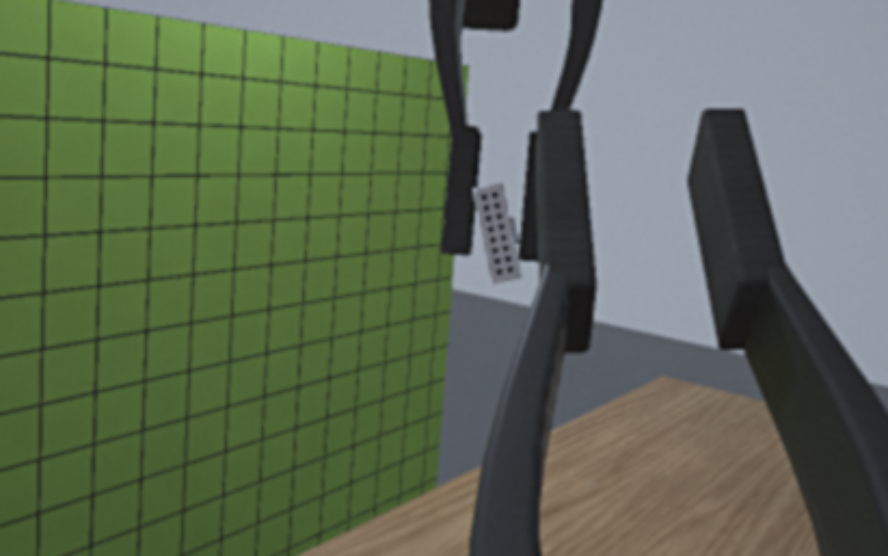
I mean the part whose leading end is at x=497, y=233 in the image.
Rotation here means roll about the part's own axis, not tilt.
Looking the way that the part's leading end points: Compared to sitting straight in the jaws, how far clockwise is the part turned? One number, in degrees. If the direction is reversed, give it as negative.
17
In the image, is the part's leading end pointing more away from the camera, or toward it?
toward
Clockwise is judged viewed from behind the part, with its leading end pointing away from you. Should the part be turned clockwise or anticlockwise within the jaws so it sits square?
anticlockwise
